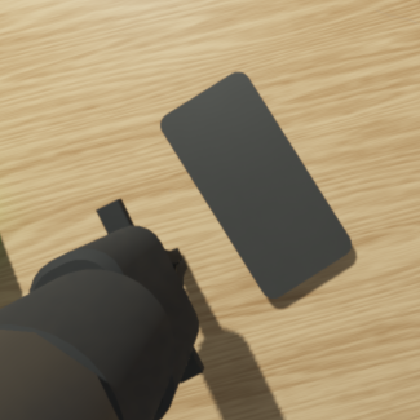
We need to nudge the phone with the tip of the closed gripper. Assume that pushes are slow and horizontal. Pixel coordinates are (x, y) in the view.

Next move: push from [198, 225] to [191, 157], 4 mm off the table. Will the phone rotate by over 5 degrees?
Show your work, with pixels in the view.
In the view, it goes mostly up.
The center of mass is at [255, 184].
The push's line passes left of the center of mass.
Pushing up, left of the center of mass, turns it clockwise.
Answer: Yes.
